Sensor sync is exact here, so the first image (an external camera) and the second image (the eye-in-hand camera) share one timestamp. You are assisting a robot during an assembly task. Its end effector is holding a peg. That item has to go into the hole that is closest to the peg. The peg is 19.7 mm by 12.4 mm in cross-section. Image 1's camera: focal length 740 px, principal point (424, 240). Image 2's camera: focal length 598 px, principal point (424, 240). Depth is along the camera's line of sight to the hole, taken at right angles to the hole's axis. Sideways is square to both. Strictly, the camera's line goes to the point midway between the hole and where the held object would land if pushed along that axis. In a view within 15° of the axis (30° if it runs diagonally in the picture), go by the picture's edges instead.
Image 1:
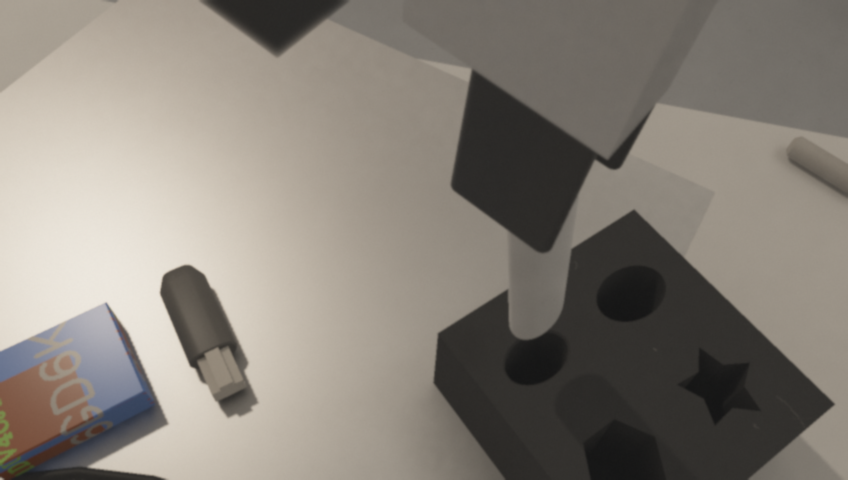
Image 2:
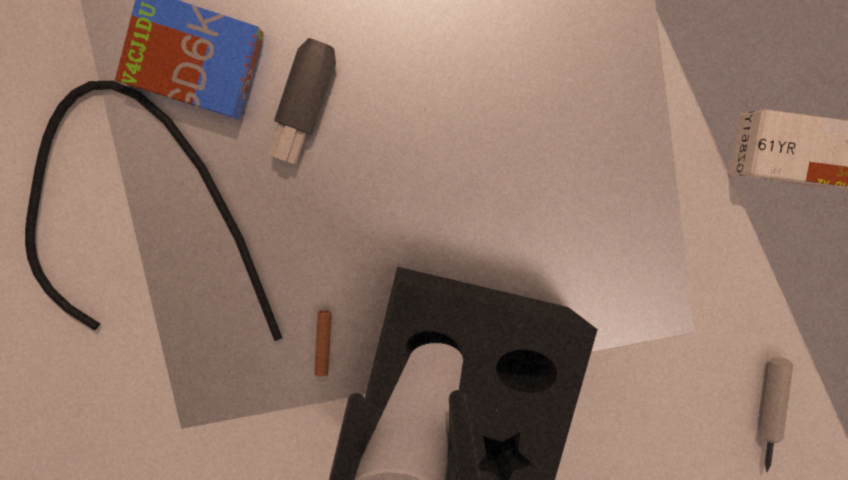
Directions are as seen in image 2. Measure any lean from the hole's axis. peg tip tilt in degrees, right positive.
8
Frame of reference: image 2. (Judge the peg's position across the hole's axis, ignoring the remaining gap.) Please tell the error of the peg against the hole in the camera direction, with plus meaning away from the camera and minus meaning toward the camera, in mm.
-5 mm
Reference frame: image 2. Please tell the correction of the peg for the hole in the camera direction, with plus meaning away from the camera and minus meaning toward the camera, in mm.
+5 mm
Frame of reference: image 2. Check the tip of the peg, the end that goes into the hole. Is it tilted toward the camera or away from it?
Away from it
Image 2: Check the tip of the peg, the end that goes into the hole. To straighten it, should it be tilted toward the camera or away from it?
Toward the camera
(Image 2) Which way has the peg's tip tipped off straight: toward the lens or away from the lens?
Away from the lens, by 4°.
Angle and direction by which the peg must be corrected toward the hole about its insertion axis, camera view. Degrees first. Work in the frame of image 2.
16° clockwise
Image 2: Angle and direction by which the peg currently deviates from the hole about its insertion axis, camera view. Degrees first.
16° counterclockwise
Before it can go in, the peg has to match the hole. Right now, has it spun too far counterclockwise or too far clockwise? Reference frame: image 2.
counterclockwise
